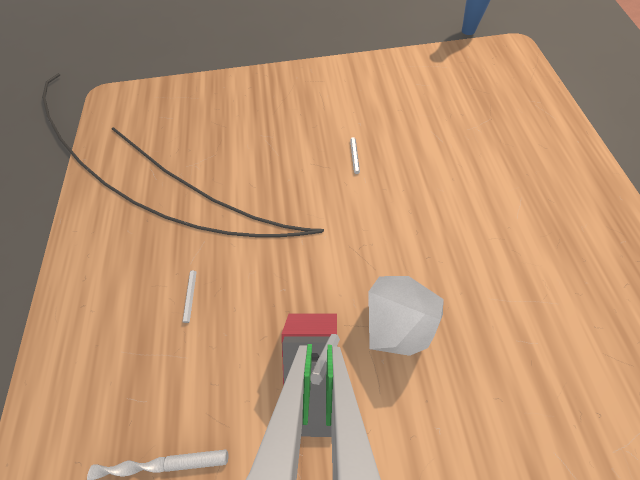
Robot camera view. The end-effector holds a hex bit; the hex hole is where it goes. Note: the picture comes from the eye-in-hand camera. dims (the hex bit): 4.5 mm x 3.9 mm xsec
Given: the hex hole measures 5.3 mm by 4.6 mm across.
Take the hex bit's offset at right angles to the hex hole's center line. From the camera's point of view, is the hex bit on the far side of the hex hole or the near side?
The near side

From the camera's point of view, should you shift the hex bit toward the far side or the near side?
The far side

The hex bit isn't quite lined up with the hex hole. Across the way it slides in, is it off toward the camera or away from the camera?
toward

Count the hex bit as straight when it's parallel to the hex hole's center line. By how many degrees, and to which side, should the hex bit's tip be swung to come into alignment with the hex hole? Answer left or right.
10 degrees, left

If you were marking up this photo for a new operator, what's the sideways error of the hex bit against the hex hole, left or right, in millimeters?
Right, 8.2 mm

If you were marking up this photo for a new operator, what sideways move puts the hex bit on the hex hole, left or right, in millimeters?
Left, 8.2 mm

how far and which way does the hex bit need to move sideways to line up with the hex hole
8.2 mm left
